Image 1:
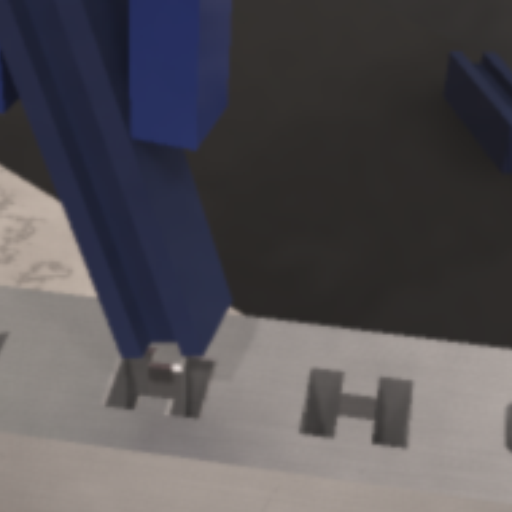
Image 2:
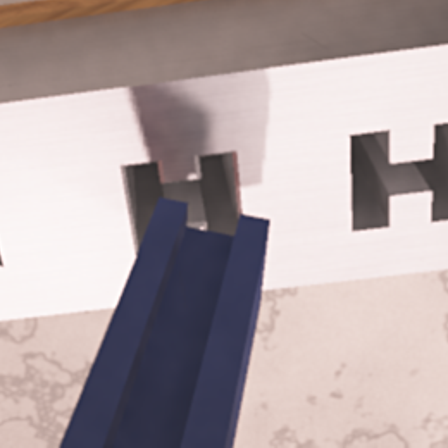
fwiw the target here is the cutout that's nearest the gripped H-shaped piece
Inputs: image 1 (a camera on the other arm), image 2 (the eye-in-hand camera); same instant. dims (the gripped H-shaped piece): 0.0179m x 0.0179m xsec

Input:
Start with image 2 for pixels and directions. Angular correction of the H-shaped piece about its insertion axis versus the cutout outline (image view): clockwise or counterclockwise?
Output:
counterclockwise
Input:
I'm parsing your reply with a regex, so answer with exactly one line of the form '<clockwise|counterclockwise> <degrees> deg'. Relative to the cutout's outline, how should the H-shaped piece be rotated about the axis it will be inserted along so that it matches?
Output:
counterclockwise 9 deg
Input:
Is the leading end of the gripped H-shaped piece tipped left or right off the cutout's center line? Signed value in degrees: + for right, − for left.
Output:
18
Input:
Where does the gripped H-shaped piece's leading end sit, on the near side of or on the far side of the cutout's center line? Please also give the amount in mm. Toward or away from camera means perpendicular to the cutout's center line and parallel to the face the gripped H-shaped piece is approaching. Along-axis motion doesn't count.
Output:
0.2 mm to the near side
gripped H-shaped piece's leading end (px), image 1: [178, 333]
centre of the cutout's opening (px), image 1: [160, 380]
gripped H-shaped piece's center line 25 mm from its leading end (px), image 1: [140, 226]
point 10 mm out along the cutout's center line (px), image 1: [161, 341]
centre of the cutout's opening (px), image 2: [184, 205]
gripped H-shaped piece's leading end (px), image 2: [212, 247]
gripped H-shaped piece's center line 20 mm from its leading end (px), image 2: [185, 338]
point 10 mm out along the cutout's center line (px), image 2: [189, 242]
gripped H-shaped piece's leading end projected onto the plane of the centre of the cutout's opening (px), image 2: [203, 201]
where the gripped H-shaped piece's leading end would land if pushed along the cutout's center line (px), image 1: [178, 381]
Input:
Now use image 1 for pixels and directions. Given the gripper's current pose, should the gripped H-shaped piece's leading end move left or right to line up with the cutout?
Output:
left
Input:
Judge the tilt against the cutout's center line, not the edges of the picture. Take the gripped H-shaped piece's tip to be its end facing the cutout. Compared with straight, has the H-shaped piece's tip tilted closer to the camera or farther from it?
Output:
Closer to the camera.
